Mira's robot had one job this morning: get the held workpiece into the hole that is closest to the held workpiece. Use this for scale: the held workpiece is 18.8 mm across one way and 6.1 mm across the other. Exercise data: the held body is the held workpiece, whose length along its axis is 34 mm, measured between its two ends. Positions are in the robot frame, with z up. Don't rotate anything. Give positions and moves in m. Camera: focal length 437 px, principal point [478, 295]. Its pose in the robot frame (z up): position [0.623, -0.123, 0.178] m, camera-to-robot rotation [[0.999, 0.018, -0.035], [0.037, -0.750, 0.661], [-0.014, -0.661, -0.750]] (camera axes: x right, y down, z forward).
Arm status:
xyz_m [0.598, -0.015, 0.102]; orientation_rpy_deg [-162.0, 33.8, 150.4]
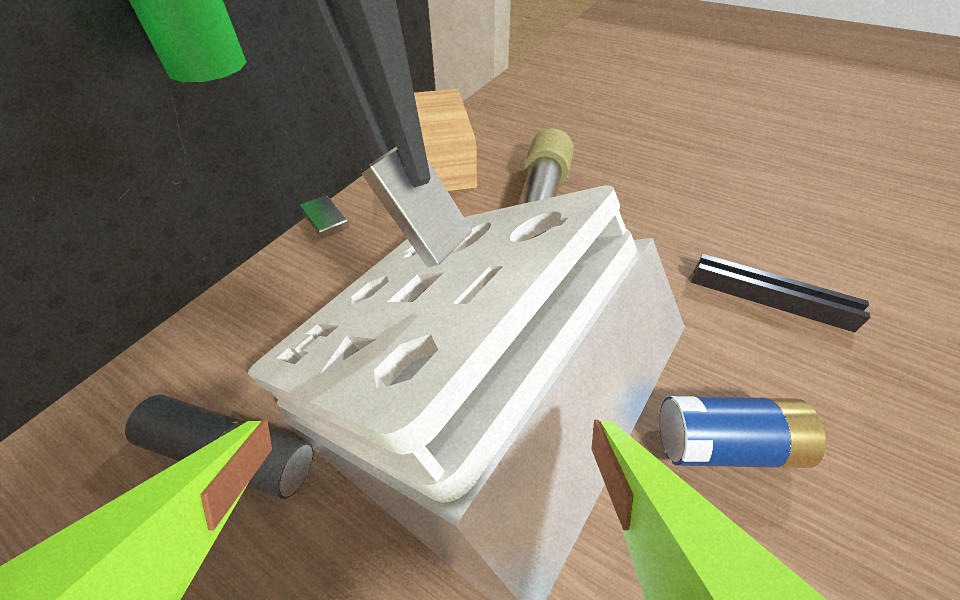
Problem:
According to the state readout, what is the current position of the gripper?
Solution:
[0.598, -0.015, 0.102]

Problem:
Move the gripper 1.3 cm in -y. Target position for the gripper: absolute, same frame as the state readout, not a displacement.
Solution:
[0.598, -0.028, 0.102]
